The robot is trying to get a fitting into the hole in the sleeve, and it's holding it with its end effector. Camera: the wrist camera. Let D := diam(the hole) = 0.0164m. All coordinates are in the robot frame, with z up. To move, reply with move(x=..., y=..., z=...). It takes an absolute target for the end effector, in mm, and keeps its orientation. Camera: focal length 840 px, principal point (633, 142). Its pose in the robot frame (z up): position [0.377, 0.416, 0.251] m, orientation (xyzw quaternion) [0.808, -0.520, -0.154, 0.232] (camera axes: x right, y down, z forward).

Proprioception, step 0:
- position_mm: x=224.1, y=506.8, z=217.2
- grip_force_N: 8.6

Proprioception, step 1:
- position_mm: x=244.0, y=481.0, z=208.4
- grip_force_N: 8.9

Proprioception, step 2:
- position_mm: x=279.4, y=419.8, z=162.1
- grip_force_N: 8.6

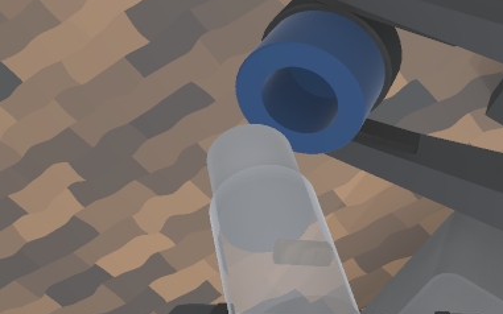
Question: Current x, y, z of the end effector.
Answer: x=279.4, y=419.8, z=162.1
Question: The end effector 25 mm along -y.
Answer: move(x=279.4, y=394.8, z=162.1)
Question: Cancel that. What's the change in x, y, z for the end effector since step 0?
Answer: x=55.3, y=-87.0, z=-55.1
